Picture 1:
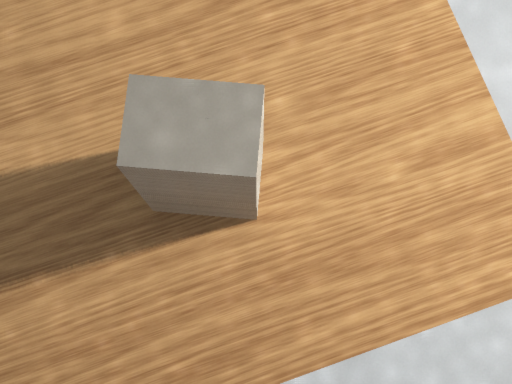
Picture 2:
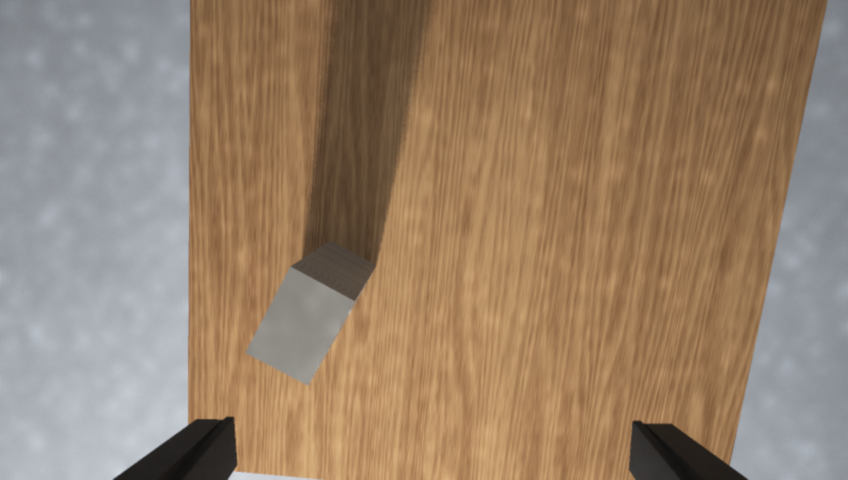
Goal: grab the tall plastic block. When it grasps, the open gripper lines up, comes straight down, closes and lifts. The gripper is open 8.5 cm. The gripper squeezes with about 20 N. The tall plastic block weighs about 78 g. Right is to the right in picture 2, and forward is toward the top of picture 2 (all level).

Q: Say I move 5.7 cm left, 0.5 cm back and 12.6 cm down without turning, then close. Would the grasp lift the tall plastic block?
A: Yes

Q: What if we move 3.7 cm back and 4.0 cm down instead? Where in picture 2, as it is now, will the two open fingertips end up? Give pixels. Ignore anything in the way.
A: (299, 472) and (565, 475)

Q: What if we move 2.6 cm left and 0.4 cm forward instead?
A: (115, 421) and (507, 425)

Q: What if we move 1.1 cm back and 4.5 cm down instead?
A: (300, 389) and (564, 391)
